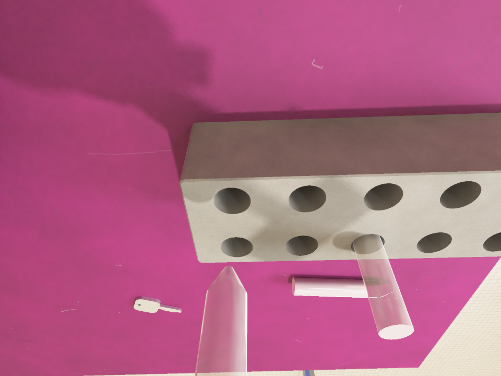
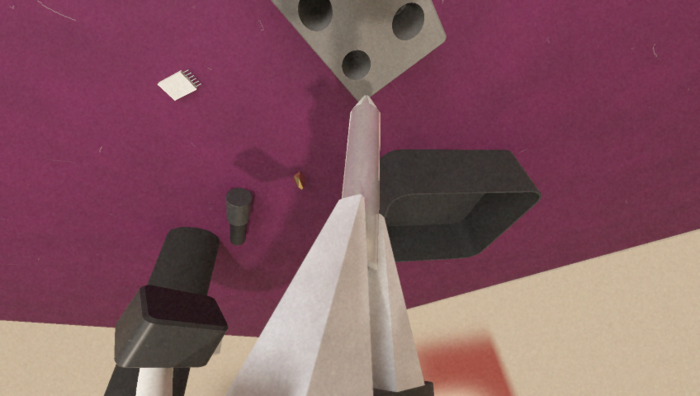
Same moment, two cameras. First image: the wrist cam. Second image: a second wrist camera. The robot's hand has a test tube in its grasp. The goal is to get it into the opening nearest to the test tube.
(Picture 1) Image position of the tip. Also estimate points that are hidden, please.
x=228, y=269
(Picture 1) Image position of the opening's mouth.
x=232, y=201
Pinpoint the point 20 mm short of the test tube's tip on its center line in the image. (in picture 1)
x=225, y=307
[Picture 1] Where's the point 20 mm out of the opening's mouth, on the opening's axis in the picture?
x=230, y=231
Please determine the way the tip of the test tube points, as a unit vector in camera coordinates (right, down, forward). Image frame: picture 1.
[0.00, -0.52, 0.85]
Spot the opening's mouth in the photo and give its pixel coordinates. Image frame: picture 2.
x=356, y=65
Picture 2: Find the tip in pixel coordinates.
x=366, y=98
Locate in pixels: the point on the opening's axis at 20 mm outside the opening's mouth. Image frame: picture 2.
x=360, y=81
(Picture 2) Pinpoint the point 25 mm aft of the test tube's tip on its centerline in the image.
x=364, y=130
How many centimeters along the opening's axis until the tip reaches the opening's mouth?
4.0 cm
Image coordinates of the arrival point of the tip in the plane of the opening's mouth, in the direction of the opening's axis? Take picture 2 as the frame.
x=358, y=64
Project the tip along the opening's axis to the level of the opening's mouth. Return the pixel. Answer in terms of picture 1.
x=232, y=203
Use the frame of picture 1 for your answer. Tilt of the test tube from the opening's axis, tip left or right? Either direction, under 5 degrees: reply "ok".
ok
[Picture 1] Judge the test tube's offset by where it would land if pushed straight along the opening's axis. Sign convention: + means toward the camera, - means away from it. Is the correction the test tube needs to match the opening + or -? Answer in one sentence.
The correction is +.
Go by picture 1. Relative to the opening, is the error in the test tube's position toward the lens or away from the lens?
Away from the lens
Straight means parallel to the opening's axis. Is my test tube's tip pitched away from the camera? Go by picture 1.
Yes.
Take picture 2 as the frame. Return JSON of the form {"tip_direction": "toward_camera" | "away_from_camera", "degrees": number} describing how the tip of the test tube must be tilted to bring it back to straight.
{"tip_direction": "away_from_camera", "degrees": 4}
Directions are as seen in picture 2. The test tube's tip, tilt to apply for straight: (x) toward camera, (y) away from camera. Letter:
y
